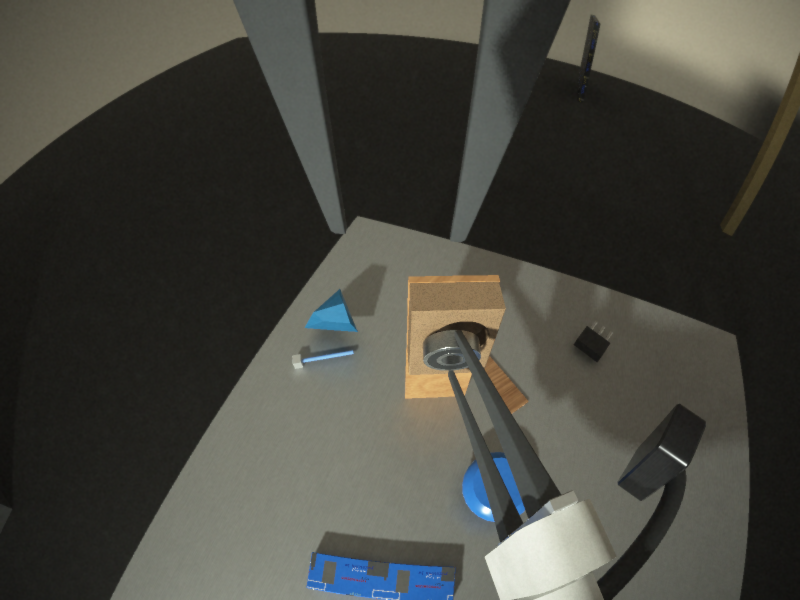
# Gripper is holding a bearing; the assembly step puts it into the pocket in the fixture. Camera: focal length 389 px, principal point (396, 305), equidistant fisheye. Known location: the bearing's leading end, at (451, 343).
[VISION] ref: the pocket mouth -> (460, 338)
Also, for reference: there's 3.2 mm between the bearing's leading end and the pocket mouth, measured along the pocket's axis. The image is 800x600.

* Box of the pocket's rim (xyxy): [432, 321, 488, 353]
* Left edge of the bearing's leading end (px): (422, 346)
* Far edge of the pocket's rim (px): (462, 353)
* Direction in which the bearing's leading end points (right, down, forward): [-0.01, -0.85, 0.53]
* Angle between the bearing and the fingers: 19 degrees
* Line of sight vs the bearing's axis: 64 degrees
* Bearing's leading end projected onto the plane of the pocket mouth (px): (450, 339)
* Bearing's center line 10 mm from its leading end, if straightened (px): (452, 355)
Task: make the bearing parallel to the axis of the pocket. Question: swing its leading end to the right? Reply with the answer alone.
No
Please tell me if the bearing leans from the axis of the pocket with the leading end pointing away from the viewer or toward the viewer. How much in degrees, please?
Toward, 7 degrees
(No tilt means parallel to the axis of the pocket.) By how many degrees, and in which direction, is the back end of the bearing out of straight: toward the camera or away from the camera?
7°, away from the camera
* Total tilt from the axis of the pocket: 7 degrees
